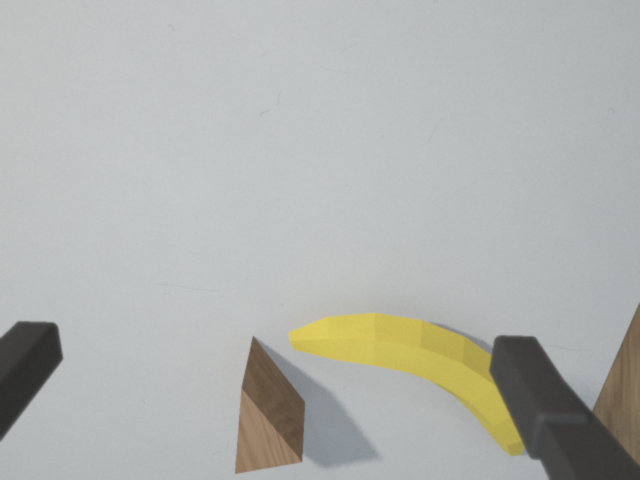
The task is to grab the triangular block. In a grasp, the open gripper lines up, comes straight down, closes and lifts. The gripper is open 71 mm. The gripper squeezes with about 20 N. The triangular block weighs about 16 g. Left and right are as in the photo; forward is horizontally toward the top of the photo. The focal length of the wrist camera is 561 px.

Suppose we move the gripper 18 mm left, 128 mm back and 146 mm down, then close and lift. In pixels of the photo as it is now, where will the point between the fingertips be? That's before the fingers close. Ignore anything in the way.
(270, 409)

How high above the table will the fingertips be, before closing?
6 mm

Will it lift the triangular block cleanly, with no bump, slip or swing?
Yes

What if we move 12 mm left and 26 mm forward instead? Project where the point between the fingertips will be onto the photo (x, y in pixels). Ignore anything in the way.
(189, 198)

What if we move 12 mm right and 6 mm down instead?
(347, 328)

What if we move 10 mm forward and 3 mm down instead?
(276, 287)

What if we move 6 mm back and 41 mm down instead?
(289, 277)

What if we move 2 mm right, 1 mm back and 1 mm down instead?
(290, 347)

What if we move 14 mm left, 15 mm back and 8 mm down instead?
(208, 392)
